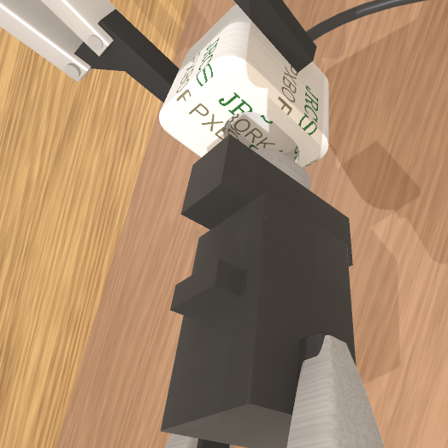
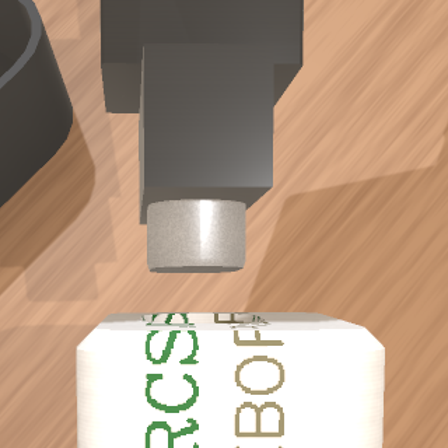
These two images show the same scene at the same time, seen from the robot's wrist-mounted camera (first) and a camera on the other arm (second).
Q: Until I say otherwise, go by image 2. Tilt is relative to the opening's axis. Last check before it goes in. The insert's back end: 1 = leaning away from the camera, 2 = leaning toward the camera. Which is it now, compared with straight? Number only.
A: 1
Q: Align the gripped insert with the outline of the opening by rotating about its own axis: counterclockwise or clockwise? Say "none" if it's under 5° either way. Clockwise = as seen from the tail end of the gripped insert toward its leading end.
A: none
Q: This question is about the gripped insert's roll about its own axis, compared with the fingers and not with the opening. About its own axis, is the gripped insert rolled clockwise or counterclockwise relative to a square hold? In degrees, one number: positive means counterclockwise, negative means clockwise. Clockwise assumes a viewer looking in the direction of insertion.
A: 0
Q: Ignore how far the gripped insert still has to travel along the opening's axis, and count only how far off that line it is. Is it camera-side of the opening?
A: No.
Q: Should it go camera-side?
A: Yes.
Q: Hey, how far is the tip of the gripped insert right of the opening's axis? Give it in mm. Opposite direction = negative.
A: -0.8
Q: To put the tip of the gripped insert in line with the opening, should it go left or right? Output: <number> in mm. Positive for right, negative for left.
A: 0.8
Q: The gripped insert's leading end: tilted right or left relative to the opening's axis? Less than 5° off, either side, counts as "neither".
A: neither
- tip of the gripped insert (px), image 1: (278, 171)
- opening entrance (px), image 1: (262, 144)
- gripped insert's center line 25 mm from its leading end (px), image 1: (273, 240)
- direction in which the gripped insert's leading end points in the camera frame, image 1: [-0.01, -0.76, 0.65]
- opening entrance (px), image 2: (200, 317)
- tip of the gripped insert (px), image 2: (194, 269)
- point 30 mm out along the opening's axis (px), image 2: (201, 95)
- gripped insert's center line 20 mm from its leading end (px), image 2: (194, 130)
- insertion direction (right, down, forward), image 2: [0.00, 0.99, 0.12]
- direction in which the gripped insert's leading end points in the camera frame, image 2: [0.00, 1.00, 0.07]
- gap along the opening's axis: 6.6 mm
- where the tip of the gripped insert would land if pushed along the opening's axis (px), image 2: (194, 315)
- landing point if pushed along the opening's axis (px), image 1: (279, 157)
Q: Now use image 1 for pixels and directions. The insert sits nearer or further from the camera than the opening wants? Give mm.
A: Further, 4.0 mm.
